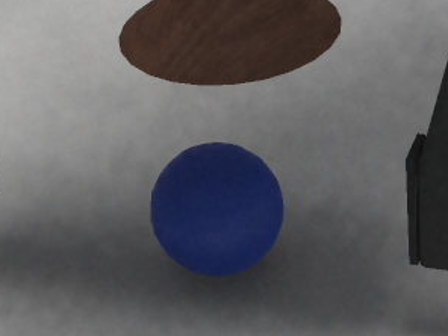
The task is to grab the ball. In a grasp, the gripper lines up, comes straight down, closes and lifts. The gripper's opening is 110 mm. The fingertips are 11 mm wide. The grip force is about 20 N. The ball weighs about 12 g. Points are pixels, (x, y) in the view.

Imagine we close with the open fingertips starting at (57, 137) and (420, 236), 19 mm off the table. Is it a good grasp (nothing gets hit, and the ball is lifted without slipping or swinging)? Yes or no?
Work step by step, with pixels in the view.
Way in: clear.
The fingers overlap it by 14 mm from their tips.
Width at the pads: 32 mm
Once gripped, the pads press on it about 20° from head-on.
Weight: about 12 g
Center of mass: (217, 209), 8 mm horizontally from the middle of where it's gripped
The pads can hold that.
Answer: Yes
